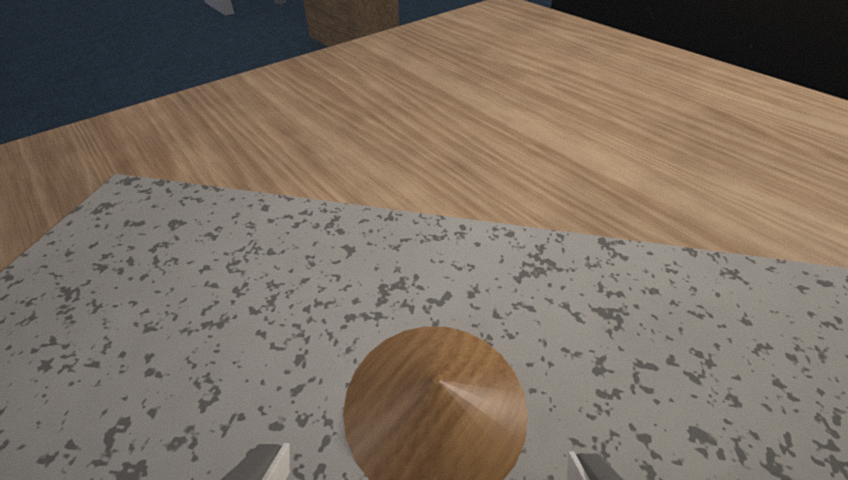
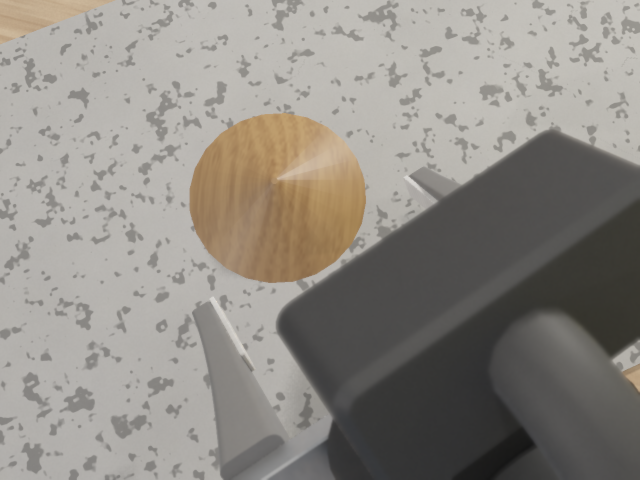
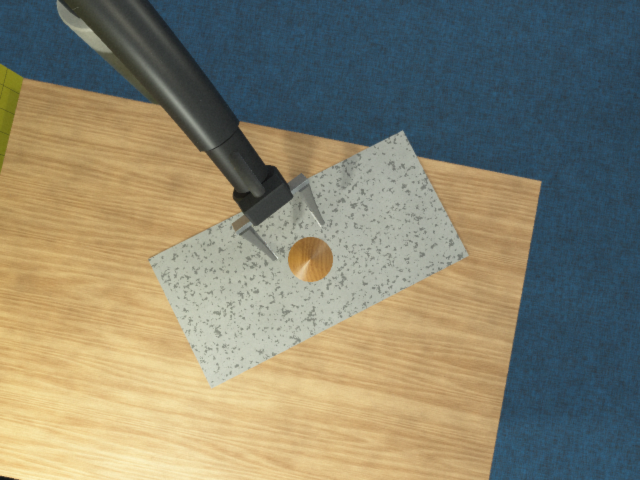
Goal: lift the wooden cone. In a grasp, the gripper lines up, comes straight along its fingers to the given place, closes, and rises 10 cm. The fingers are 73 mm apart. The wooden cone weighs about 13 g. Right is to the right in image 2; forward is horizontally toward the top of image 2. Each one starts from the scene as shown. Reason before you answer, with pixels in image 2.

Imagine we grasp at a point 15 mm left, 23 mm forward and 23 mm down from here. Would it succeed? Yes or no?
Open fingertips: [187, 249] and [357, 145]
Their height above the table: 10 mm
Way in: clear.
The fingers overlap it by 9 mm from their tips.
They meet a corner or a slope.
That's too steep for friction to hold.
Answer: No

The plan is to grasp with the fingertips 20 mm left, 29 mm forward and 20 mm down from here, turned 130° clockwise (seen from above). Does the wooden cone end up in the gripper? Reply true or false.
Open fingertips: [246, 278] and [274, 87]
Their height above the table: 13 mm
Way in: clear.
The fingers overlap it by 4 mm from their tips.
They meet a corner or a slope.
That's too steep for friction to hold.
Answer: false

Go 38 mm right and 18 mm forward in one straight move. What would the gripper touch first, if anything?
Path of the gripper's tip: [314, 244] to [429, 190]
Height above the table: 33 mm to 33 mm
Nothing is in the way.
Answer: Nothing
